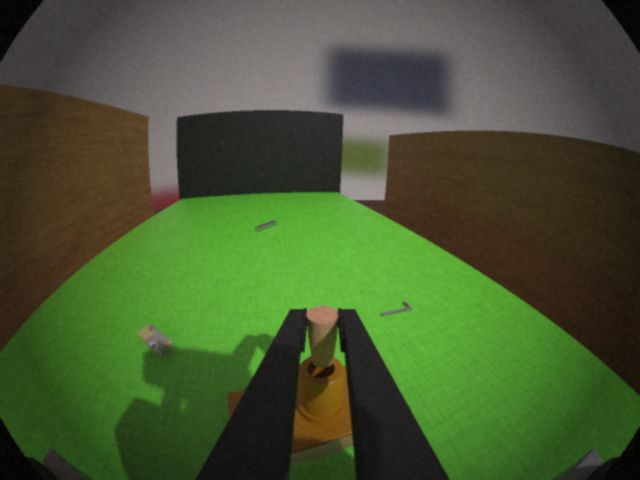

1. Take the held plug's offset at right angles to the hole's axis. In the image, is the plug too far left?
No
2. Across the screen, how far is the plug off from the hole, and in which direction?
0.9 mm to the right
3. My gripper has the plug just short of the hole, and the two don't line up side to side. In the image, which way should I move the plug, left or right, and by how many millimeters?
Left, 0.9 mm
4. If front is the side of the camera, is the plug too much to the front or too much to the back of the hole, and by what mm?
Too much to the back, 3.3 mm.
